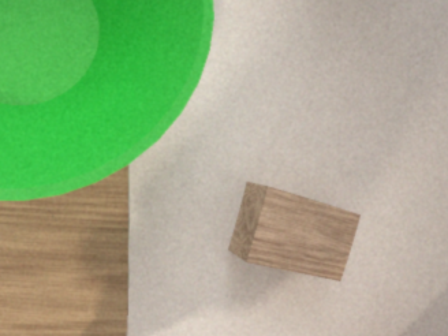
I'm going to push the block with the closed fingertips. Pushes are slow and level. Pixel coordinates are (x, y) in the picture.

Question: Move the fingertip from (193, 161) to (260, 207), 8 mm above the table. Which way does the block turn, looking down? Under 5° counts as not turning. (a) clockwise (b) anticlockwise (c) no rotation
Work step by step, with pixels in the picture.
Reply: In the picture, it goes mostly right.
The center of mass is at (296, 232).
The push's line passes through the center of mass.
Pushing right, through the center of mass, slides it with almost no turn.
Answer: c
